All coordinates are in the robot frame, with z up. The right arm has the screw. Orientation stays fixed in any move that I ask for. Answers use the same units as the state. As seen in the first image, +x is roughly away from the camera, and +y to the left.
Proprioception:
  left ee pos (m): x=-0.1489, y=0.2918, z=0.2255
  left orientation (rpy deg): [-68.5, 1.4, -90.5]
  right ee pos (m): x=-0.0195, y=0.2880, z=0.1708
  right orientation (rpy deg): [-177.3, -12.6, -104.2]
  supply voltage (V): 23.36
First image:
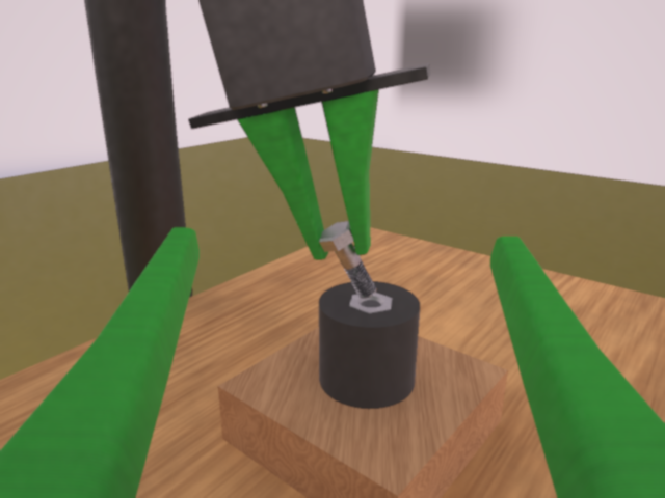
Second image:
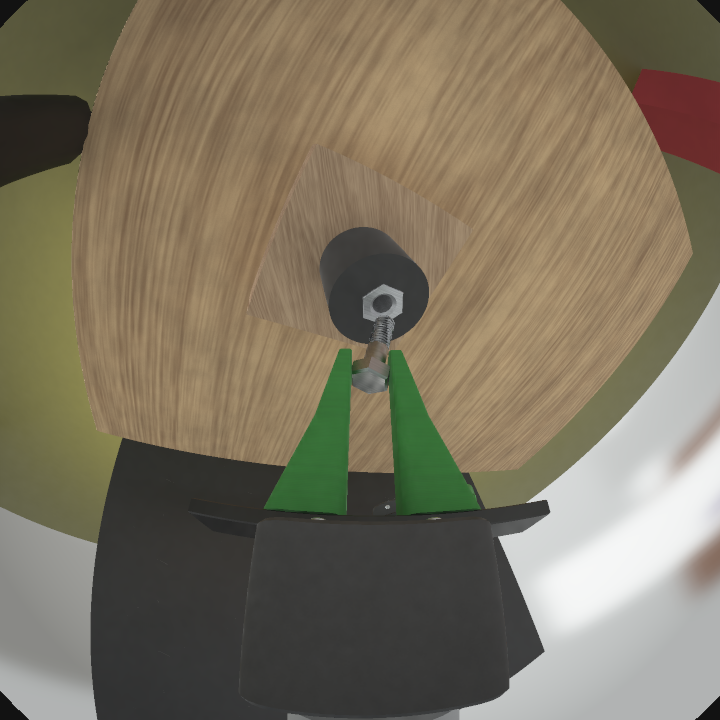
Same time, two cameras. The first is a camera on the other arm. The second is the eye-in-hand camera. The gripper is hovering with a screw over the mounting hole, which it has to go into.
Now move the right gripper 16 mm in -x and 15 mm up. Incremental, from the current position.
x=-0.0160, y=0.0000, z=0.0150
